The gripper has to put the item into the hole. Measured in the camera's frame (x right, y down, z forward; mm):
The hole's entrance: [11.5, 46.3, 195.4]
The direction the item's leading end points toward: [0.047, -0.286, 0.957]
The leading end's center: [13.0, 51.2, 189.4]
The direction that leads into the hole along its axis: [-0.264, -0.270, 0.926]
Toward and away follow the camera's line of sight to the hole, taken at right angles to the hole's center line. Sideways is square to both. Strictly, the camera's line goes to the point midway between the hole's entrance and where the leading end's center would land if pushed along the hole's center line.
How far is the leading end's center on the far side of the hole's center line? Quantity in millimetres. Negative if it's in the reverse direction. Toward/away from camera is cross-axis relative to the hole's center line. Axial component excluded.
2.4
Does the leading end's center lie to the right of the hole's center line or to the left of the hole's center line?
left
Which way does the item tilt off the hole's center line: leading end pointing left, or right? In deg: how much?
16 degrees right
